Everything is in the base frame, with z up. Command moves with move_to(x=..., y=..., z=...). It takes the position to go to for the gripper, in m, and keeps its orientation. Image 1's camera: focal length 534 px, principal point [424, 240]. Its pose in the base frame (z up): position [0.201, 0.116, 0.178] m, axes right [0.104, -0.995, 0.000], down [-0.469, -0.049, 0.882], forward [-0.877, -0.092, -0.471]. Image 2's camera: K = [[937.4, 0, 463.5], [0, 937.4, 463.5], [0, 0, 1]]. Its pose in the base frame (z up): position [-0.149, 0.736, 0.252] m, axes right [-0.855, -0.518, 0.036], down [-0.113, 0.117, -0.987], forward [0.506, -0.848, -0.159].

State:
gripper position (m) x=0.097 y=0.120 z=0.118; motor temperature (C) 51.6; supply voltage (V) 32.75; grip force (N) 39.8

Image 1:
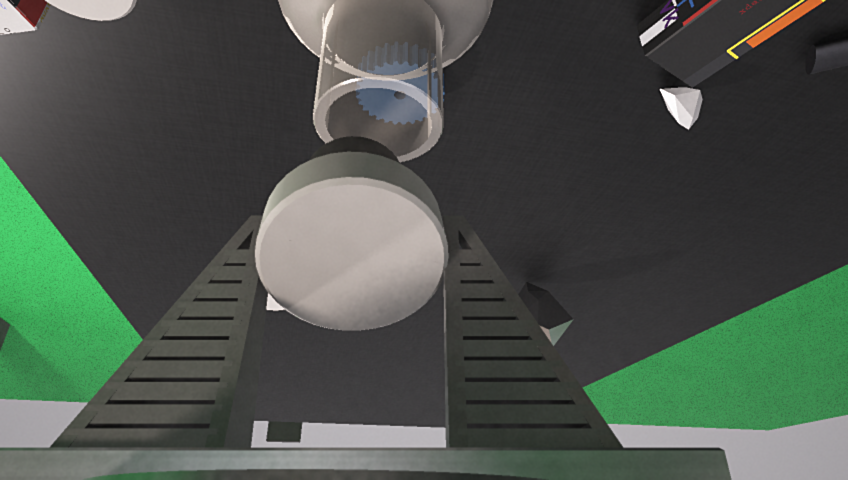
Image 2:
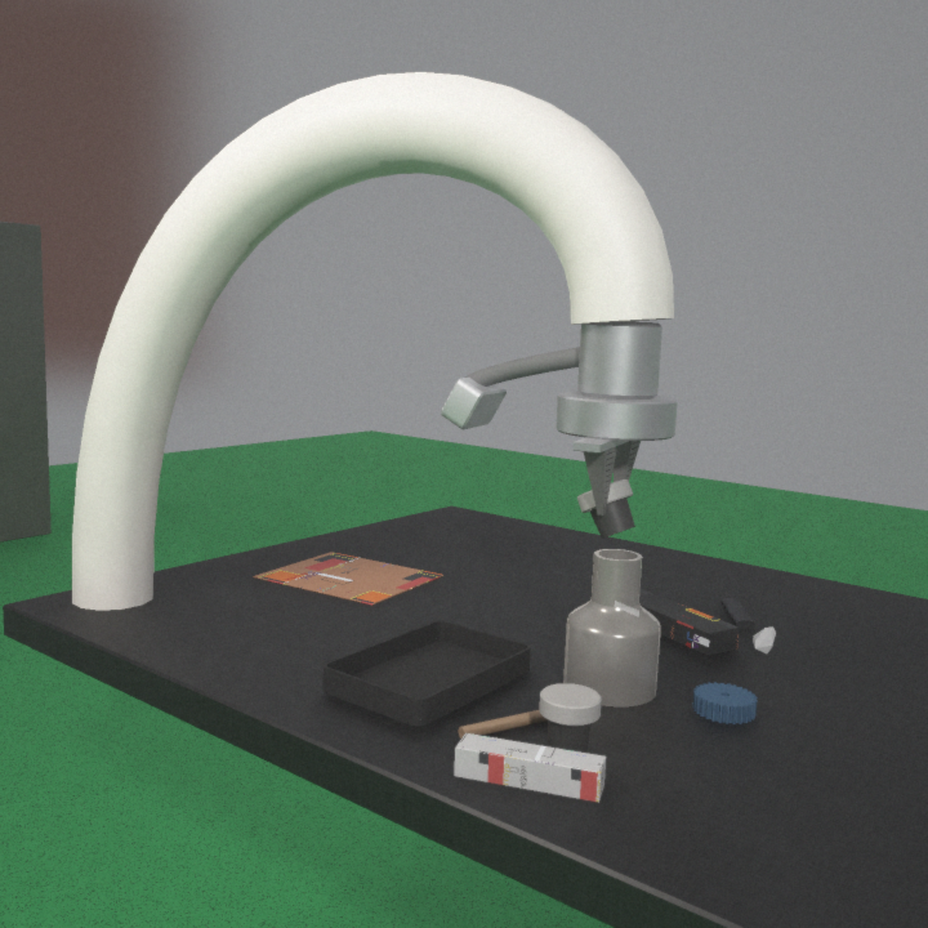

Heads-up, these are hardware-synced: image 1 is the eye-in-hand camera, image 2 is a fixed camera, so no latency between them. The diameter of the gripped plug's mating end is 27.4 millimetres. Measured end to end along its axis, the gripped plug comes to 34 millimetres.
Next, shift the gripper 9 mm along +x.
move_to(x=0.106, y=0.120, z=0.118)
